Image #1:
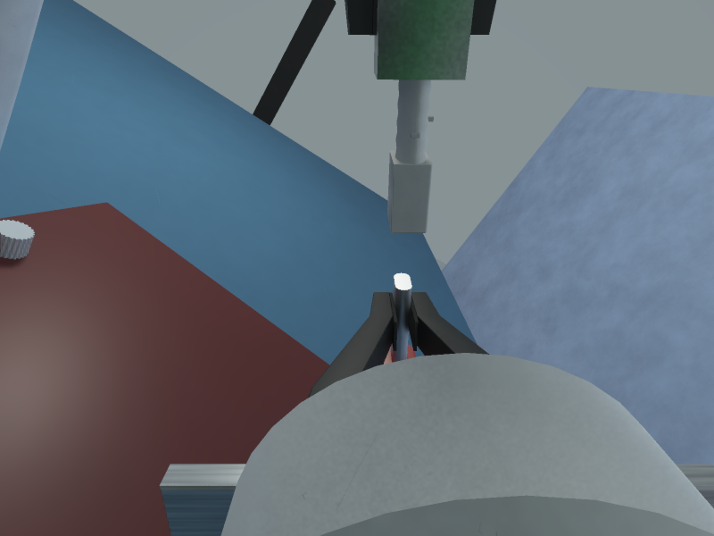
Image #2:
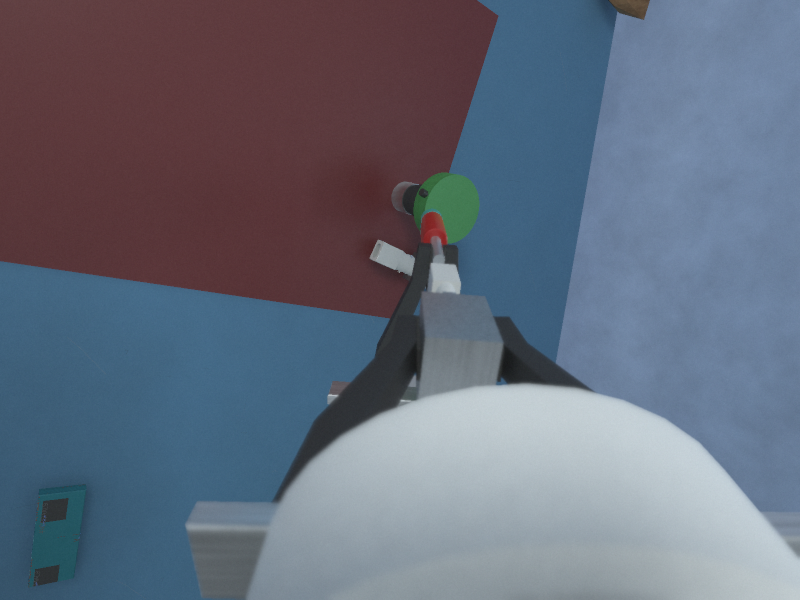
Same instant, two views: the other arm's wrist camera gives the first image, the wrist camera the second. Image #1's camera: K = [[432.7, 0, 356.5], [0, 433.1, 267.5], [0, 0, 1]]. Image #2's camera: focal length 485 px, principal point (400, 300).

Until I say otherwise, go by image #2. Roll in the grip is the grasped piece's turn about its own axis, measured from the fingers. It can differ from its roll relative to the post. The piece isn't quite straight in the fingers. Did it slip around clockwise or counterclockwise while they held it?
It slipped around clockwise, 4 degrees.
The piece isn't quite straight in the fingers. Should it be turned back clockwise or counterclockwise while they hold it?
It should be turned back counterclockwise, 4 degrees.
